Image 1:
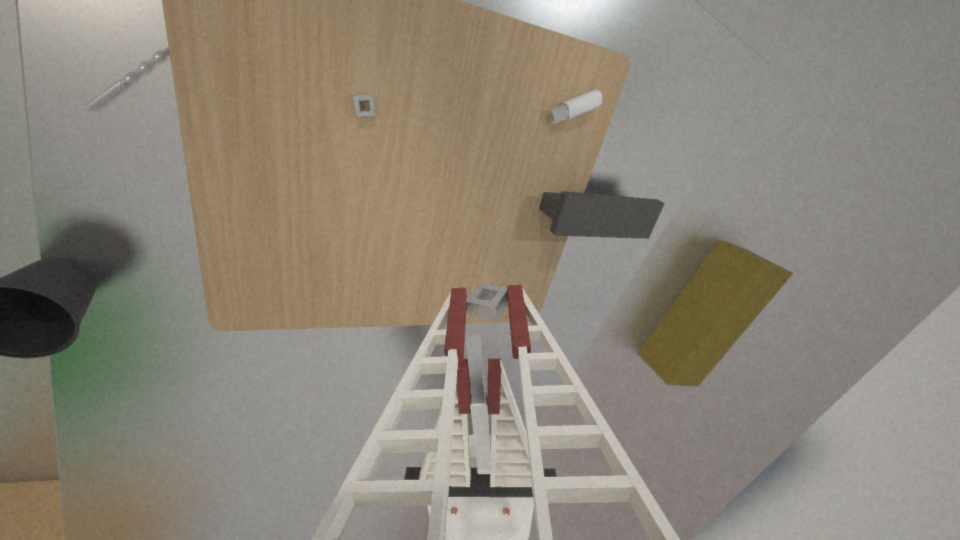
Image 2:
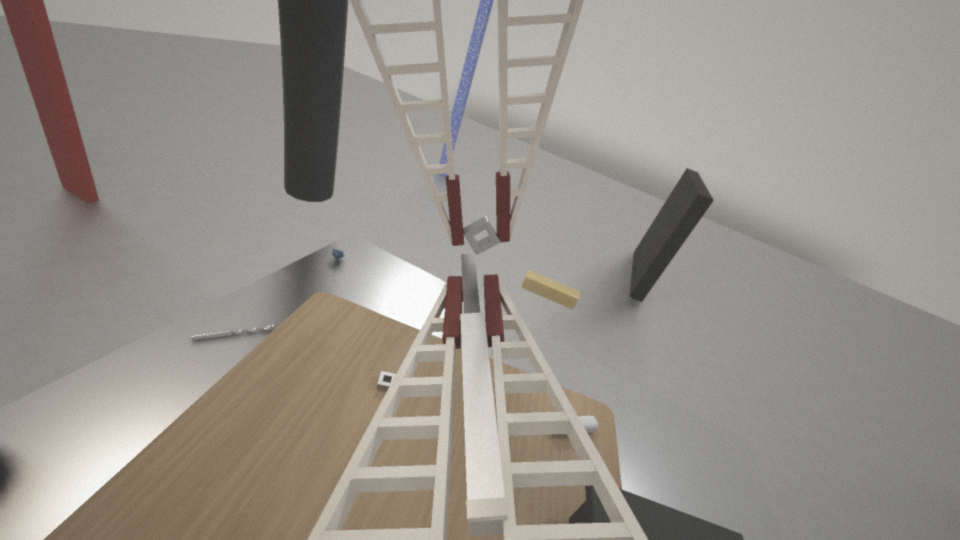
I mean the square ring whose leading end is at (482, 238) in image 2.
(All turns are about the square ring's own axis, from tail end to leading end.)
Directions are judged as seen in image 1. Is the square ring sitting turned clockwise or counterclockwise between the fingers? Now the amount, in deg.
25° clockwise

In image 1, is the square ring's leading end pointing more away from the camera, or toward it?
Away
